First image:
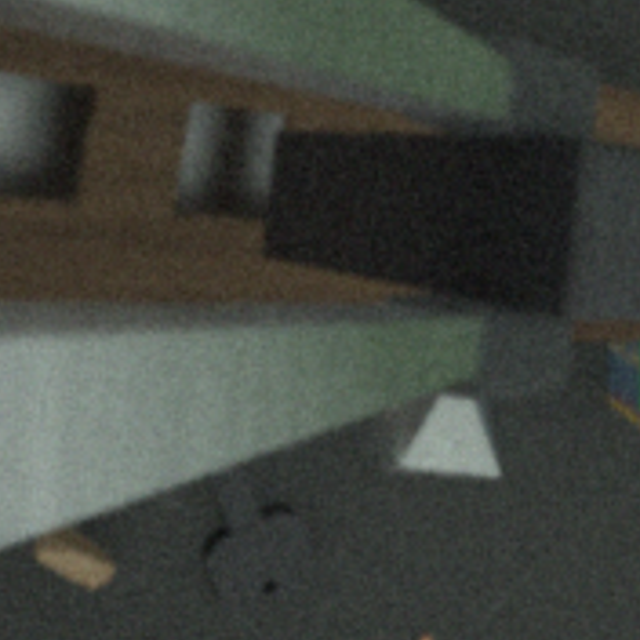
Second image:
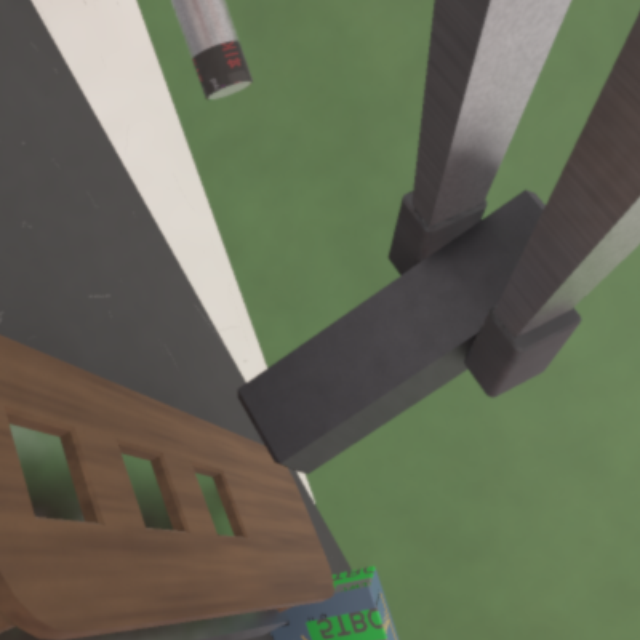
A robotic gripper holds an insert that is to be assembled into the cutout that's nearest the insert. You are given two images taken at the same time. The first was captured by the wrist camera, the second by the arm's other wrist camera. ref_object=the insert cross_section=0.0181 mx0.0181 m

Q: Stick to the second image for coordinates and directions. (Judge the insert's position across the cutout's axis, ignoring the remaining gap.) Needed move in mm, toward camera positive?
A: 2 mm
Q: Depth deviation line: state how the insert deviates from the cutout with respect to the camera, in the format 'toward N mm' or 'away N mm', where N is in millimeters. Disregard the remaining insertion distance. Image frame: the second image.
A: away 2 mm
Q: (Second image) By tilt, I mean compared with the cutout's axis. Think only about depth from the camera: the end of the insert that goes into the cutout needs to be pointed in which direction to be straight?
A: Away from the camera
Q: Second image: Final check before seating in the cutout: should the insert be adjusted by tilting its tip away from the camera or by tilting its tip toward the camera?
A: It should be adjusted by tilting its tip 2.4° away from the camera.
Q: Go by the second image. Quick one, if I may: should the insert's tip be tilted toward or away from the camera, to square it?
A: Away
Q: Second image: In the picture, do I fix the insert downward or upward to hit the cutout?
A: Fix it upward in the picture.
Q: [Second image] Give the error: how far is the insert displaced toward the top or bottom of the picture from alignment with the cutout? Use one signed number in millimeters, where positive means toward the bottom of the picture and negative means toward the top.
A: +1 mm
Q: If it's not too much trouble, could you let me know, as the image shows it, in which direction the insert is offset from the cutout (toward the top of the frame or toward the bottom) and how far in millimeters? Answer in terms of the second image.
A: Toward the bottom of the frame, 1 mm
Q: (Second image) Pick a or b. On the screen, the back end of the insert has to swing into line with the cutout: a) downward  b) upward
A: a
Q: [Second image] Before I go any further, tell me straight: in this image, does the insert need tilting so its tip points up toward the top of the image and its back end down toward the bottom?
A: Yes
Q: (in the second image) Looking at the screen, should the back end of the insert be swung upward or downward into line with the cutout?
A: downward
